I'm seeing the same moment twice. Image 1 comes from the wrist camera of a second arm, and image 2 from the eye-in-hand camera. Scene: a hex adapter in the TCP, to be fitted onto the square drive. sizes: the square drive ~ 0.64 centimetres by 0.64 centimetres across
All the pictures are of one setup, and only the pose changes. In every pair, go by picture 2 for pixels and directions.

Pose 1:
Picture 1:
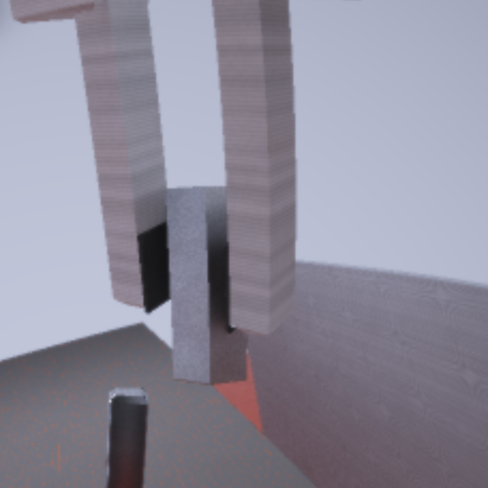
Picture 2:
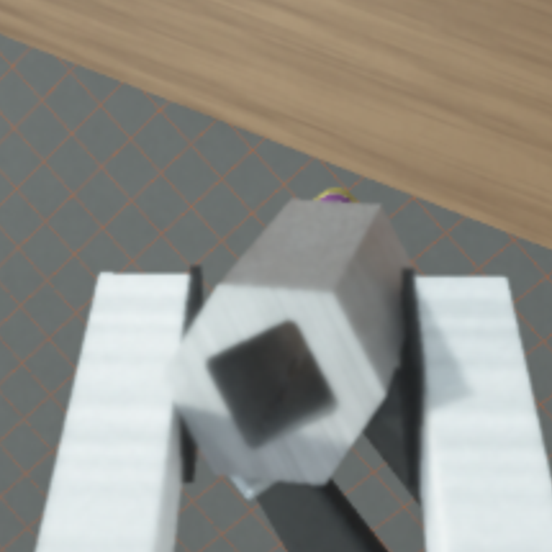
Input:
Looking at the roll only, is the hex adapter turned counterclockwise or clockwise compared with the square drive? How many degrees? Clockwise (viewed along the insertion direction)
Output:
Clockwise, 9°
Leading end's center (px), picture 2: (333, 277)

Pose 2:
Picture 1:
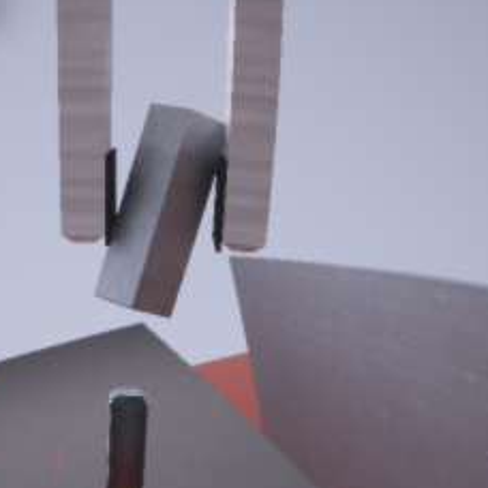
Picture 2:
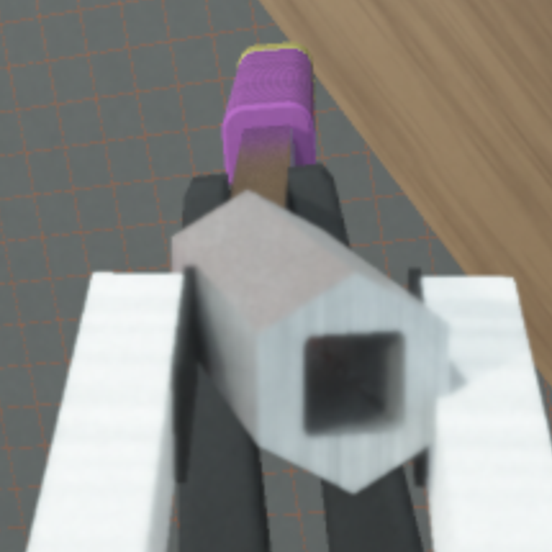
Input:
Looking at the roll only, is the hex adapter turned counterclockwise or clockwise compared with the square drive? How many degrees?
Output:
Clockwise, 5°
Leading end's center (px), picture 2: (247, 277)

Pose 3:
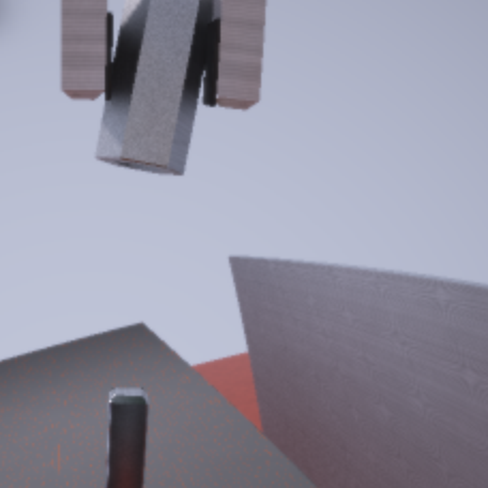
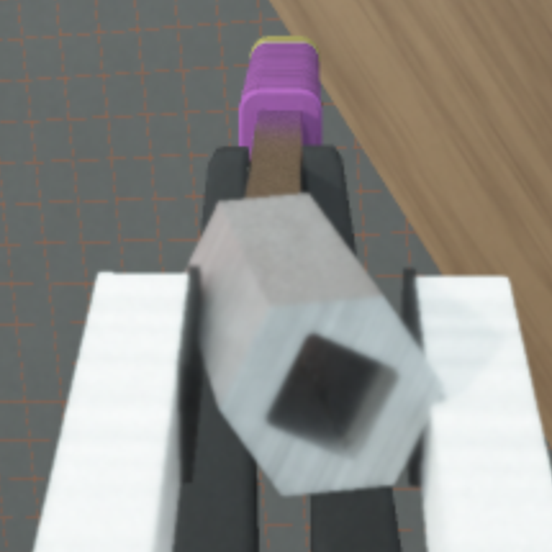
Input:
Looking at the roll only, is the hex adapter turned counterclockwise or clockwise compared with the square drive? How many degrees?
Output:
Clockwise, 26°
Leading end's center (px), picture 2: (268, 272)

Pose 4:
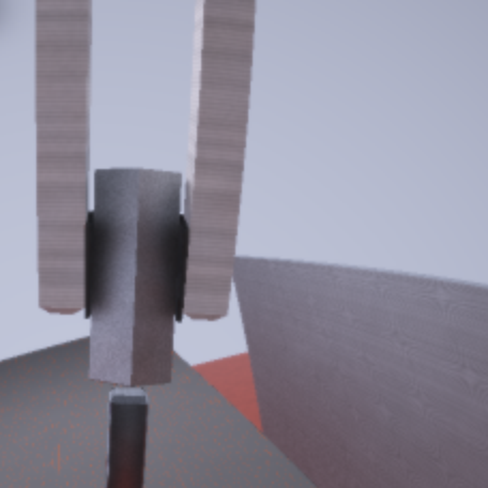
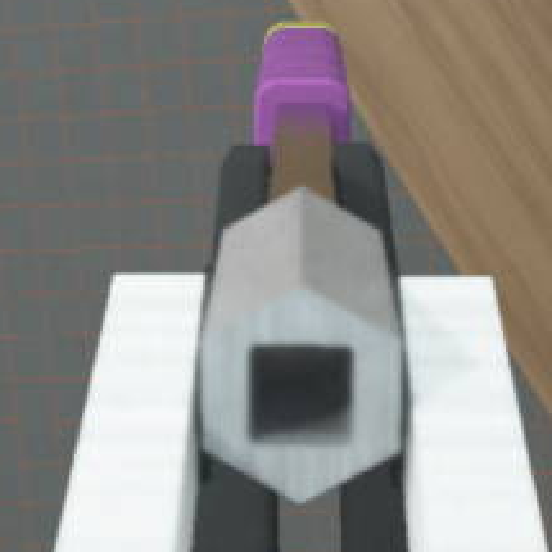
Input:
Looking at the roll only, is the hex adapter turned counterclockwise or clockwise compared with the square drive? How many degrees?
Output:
0°
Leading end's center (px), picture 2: (301, 273)

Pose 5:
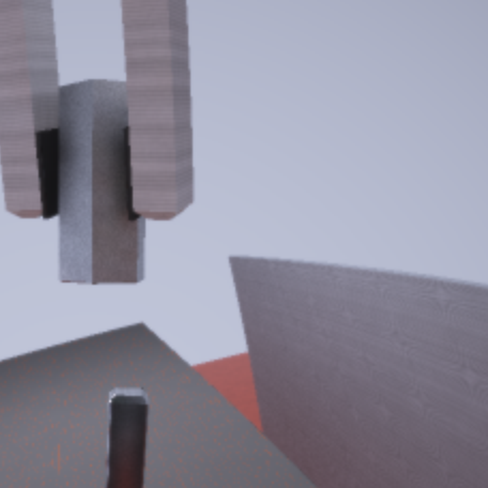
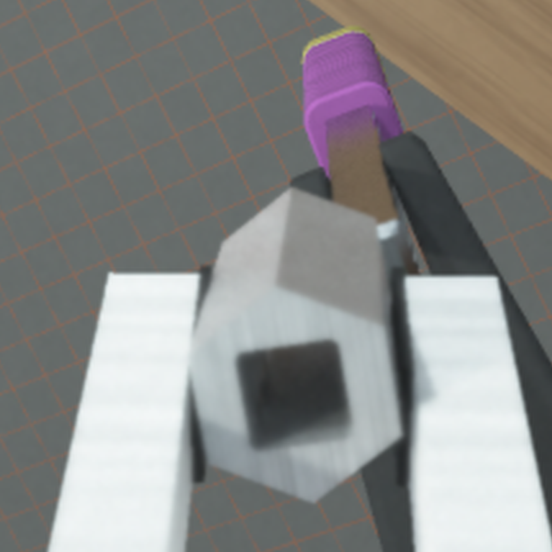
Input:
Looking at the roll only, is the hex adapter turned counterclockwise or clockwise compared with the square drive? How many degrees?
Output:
Clockwise, 11°
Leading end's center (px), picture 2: (306, 272)

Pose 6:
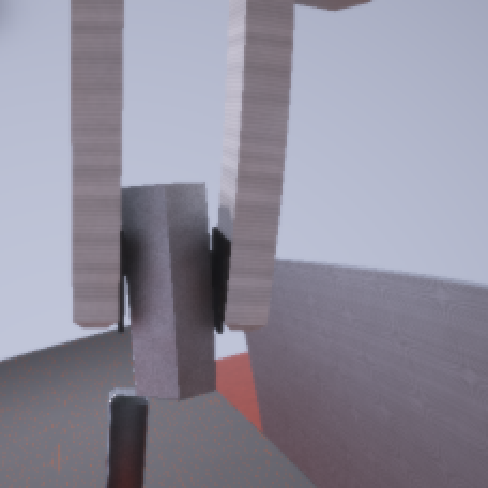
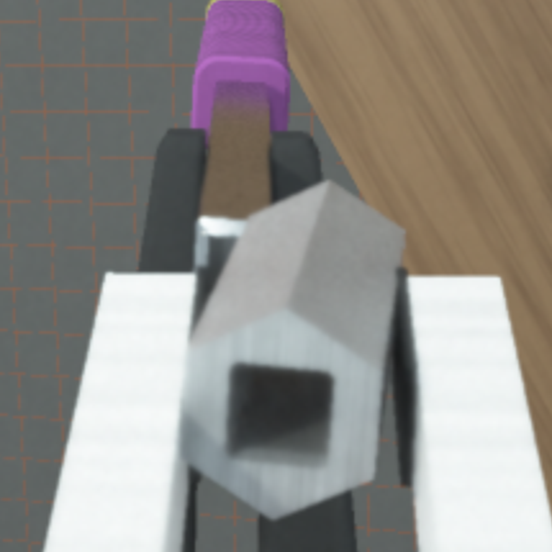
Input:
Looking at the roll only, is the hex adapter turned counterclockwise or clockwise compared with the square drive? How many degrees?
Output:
0°
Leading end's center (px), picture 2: (324, 264)
